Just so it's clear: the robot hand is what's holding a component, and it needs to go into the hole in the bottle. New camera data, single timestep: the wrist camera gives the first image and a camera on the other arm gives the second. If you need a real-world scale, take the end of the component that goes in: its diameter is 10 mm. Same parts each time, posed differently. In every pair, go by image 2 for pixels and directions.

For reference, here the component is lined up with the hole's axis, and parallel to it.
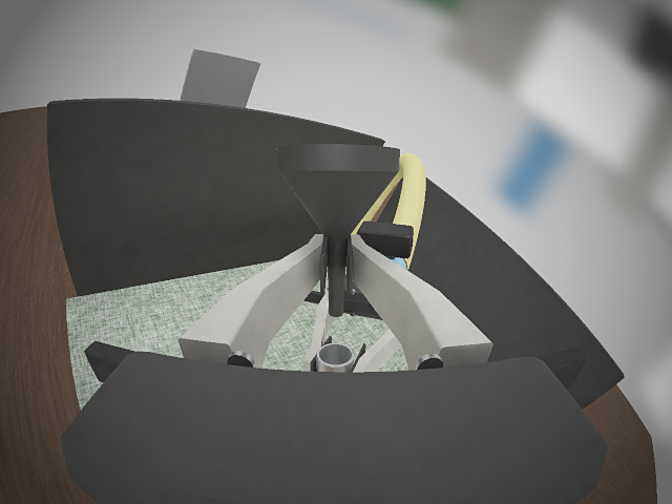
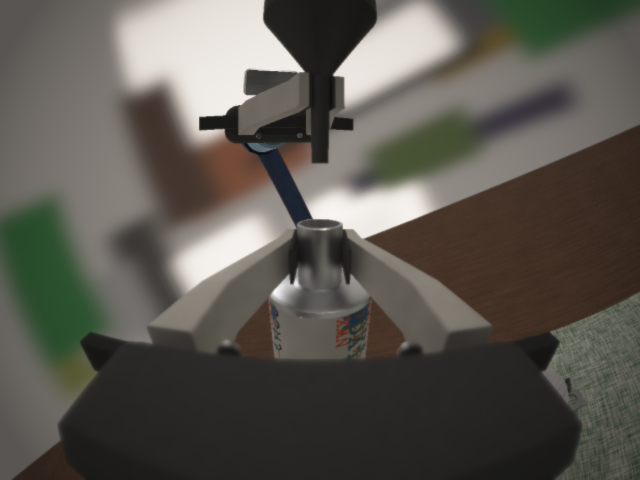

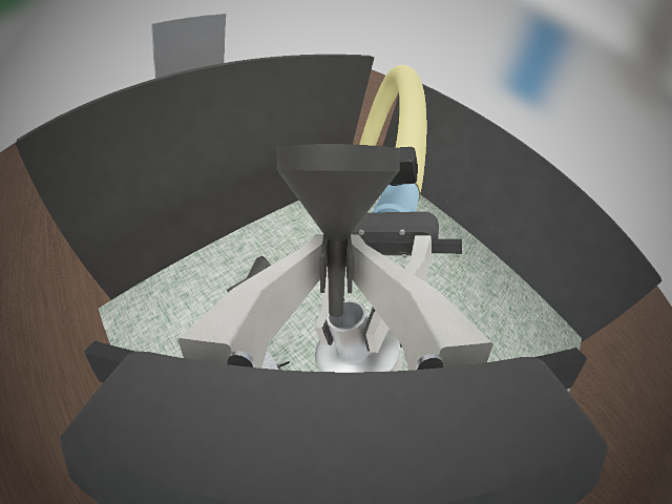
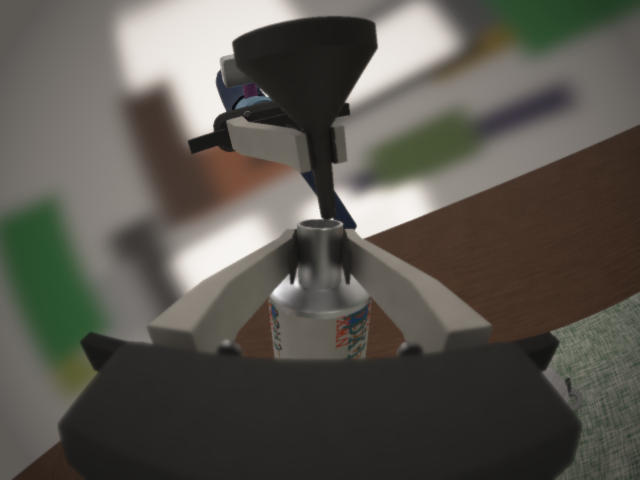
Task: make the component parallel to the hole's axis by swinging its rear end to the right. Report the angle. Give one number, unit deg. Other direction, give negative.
7
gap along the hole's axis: 3.5 mm

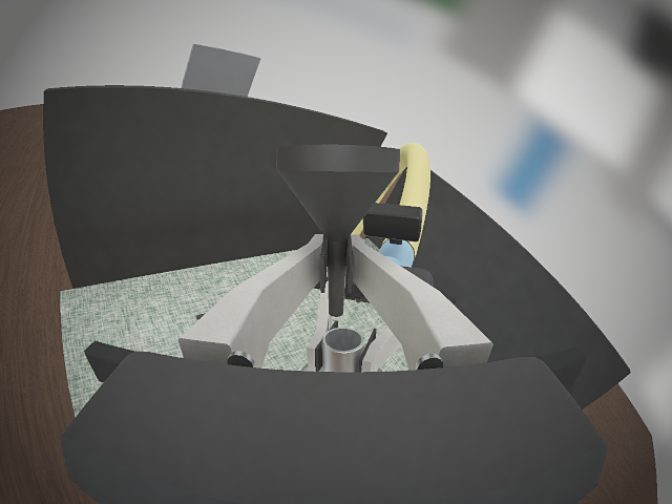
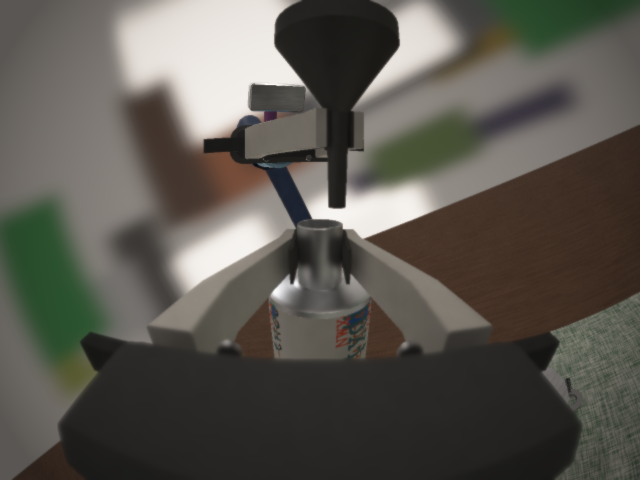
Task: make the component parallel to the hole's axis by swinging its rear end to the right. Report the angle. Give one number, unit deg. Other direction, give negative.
0
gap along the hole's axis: 9.5 mm

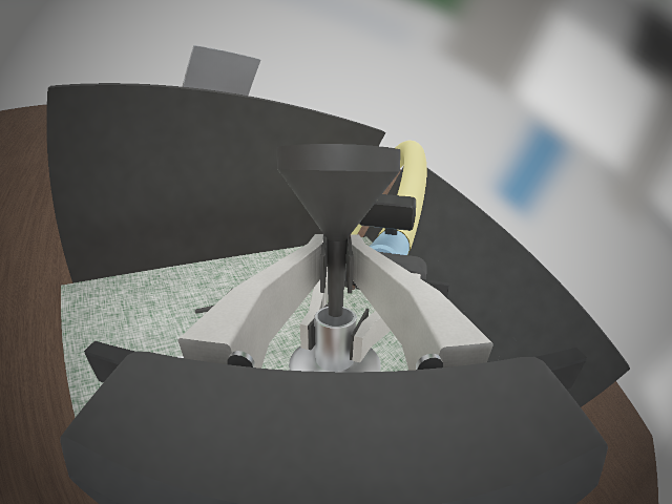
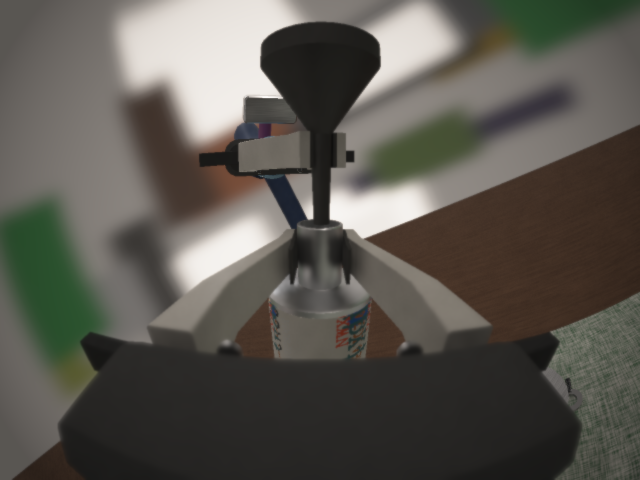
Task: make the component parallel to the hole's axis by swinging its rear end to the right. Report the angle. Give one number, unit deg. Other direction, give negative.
0
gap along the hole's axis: 0.4 mm

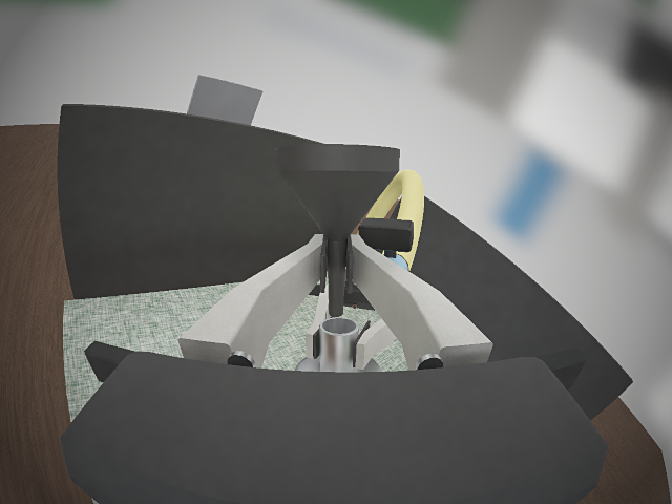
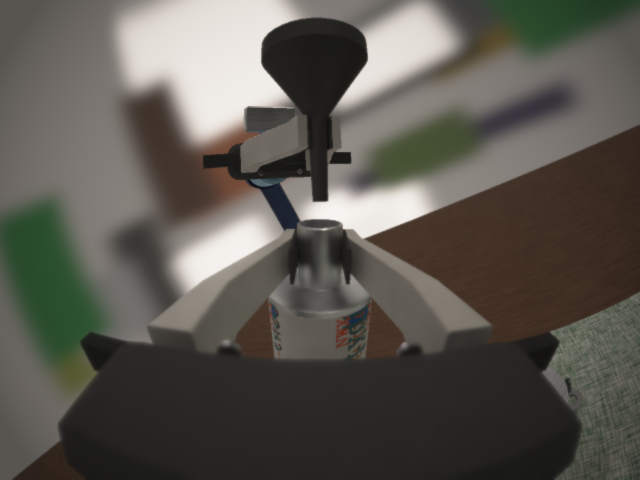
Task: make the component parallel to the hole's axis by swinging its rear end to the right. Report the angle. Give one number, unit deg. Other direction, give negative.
2
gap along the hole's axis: 10.1 mm
